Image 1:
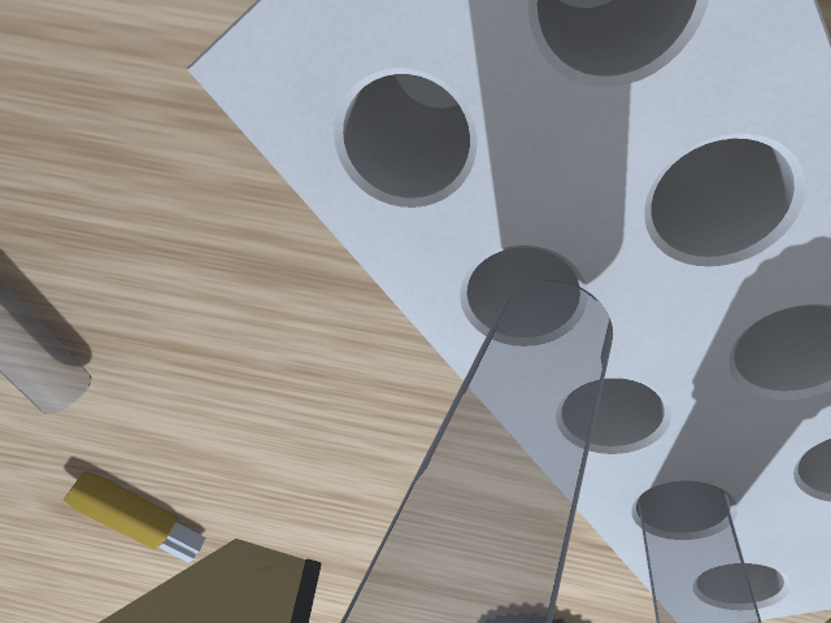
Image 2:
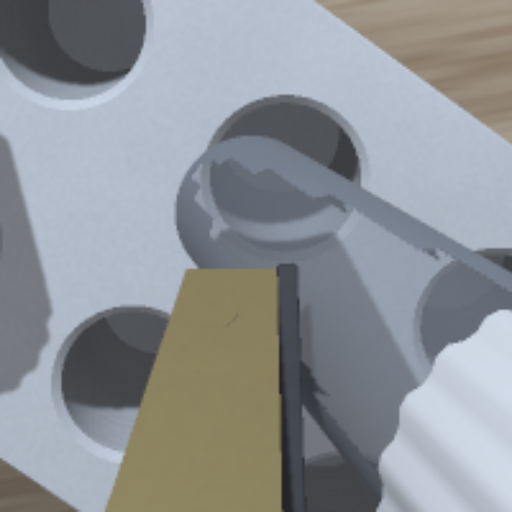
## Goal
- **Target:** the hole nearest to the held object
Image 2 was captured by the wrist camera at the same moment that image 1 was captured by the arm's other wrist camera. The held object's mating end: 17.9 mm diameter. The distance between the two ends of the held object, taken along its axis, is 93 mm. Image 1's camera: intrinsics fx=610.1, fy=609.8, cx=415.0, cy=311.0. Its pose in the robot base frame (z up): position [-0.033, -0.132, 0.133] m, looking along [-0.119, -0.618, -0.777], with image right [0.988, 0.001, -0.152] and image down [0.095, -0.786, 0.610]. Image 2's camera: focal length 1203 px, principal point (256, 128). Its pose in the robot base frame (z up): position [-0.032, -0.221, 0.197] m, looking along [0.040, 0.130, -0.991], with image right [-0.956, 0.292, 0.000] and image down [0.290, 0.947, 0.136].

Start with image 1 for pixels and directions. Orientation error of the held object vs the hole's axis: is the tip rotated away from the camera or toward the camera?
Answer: Away
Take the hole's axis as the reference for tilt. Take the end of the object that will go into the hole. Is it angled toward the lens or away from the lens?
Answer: Away from the lens
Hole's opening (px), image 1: (522, 298)
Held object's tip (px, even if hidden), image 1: (555, 326)
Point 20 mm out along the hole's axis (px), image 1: (520, 381)
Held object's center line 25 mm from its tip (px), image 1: (517, 431)
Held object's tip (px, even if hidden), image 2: (247, 208)
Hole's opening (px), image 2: (285, 179)
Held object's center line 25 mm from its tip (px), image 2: (304, 258)
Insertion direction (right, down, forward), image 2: [0.00, -0.14, 0.99]
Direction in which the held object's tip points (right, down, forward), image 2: [-0.23, -0.13, 0.96]
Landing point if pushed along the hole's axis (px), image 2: (247, 196)
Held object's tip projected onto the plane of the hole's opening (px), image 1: (554, 298)
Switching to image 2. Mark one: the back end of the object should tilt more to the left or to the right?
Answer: left
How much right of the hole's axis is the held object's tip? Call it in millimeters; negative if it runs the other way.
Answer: -4.8
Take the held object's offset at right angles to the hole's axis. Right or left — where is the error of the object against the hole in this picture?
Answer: Left
